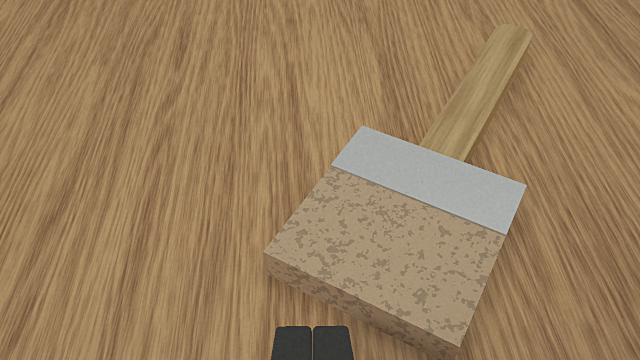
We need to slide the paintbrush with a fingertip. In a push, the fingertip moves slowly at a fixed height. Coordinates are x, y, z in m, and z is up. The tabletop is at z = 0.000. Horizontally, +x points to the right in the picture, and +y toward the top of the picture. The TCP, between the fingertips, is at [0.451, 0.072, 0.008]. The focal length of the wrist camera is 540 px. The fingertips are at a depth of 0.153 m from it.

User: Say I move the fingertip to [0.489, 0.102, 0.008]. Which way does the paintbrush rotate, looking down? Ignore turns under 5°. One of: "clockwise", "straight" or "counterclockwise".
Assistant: counterclockwise

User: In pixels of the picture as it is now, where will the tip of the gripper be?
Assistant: [431, 264]

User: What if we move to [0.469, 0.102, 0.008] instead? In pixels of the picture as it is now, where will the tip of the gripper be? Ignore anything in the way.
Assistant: [369, 264]
